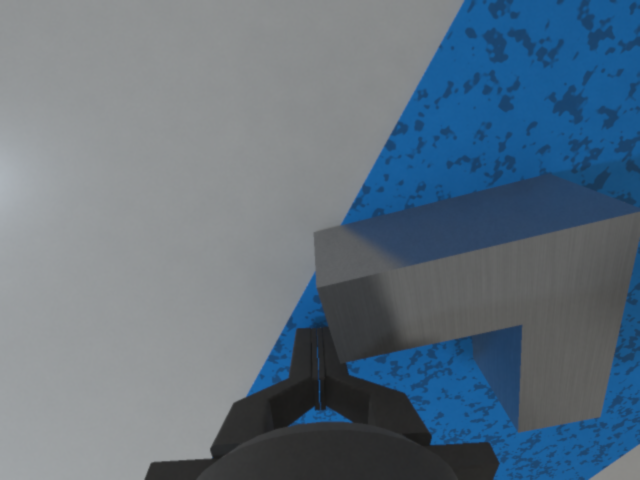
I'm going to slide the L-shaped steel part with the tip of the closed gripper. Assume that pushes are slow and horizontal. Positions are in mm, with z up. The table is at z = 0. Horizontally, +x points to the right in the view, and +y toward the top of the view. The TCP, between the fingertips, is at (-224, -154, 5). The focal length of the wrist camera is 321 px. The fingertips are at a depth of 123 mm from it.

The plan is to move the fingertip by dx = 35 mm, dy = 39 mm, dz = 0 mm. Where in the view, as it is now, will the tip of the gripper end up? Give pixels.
(422, 250)

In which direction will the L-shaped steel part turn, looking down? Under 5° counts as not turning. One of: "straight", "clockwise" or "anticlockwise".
clockwise

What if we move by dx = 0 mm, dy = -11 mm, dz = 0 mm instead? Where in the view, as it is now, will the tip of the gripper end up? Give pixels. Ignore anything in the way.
(317, 364)
